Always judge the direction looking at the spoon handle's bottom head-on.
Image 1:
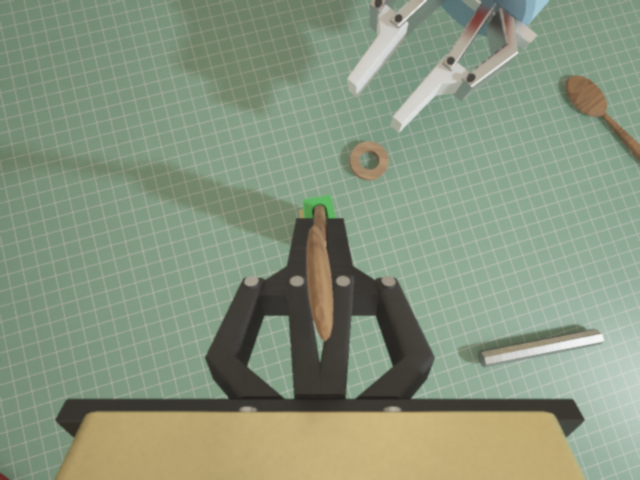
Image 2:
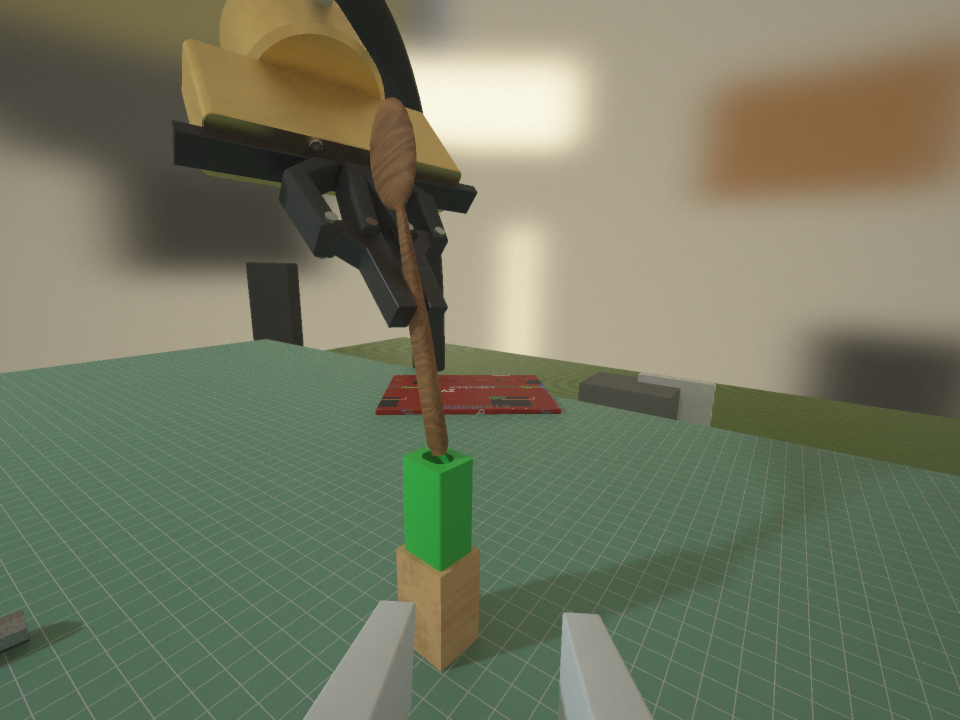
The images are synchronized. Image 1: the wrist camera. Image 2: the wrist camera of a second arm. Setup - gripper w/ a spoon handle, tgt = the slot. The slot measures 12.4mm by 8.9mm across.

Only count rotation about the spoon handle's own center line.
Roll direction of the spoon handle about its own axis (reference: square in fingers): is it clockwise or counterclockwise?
Clockwise
